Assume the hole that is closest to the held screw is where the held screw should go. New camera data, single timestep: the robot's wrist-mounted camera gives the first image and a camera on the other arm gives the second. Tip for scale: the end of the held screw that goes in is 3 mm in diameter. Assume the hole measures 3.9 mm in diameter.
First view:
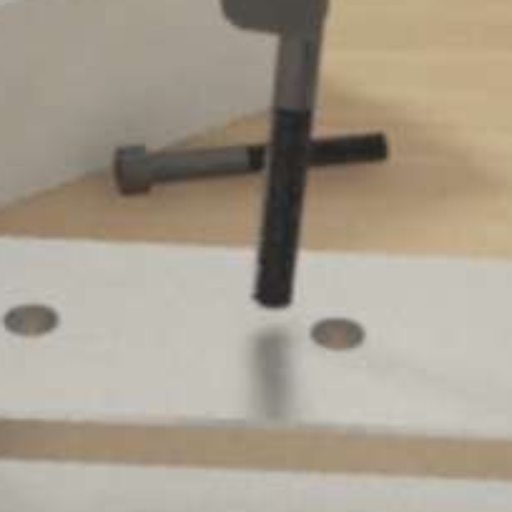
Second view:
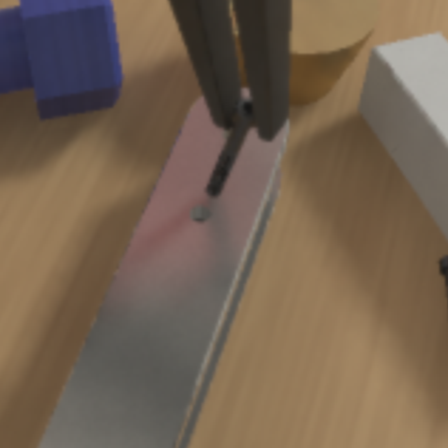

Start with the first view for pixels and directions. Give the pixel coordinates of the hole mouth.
[337, 333]
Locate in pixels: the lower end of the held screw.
[271, 302]
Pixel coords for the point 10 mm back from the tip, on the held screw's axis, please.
[287, 160]
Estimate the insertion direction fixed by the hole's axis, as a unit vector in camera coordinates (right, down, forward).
[-0.06, 0.75, 0.66]
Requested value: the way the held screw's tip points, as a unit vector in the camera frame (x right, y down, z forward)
[-0.12, 0.87, 0.48]
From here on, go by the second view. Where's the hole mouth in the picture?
[200, 214]
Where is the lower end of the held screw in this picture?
[213, 190]
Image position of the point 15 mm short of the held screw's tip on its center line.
[232, 146]
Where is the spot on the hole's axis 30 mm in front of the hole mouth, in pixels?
[204, 96]
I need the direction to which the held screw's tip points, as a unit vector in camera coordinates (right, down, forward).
[-0.16, 0.37, 0.91]
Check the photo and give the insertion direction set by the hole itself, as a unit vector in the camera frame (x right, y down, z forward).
[0.02, 0.50, 0.87]
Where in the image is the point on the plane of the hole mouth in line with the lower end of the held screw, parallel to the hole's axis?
[212, 196]
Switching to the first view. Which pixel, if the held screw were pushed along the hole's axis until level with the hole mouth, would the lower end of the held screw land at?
[270, 322]
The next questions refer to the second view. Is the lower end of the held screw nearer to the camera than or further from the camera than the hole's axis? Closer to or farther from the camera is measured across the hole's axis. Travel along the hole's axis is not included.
Further
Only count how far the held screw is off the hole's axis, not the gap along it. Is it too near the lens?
No
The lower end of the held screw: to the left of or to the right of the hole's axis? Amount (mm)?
2.2 mm right
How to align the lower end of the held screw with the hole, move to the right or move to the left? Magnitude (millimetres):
2.2 mm left
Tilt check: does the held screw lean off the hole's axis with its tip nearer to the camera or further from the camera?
Further
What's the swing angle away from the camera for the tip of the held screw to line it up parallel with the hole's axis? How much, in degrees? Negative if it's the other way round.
-7
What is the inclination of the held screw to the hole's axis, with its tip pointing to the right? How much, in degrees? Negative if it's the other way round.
-11
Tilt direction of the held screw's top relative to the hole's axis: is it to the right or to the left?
Right
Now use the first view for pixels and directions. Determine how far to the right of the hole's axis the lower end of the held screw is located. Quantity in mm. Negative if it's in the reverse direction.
-4.6
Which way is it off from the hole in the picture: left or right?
Left
